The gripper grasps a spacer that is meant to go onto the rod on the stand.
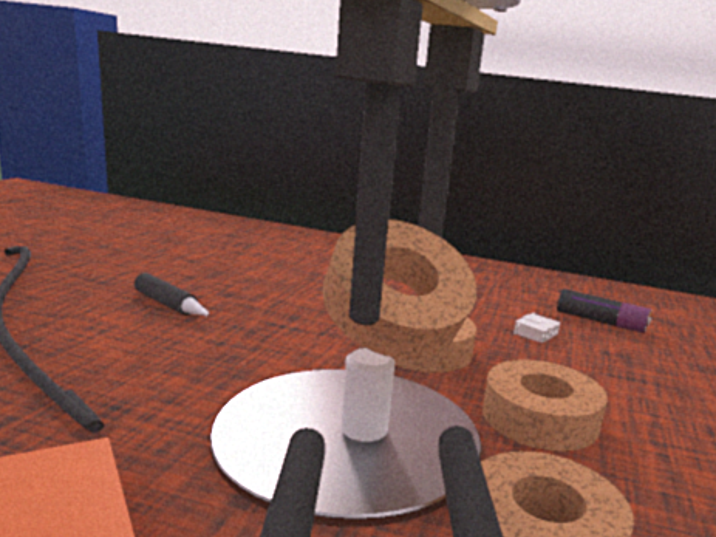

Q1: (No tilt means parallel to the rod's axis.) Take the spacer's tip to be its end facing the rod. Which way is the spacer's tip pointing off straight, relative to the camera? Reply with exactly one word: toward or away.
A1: away
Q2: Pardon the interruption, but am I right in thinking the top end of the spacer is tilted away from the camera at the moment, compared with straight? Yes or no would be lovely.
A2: No
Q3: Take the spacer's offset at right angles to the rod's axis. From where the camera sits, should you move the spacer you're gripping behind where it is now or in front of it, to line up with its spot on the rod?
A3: In front
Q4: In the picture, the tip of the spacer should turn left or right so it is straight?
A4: right
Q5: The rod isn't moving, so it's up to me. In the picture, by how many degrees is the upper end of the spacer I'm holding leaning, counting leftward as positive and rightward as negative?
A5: -12.9°
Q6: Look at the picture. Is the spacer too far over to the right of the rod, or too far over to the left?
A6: right
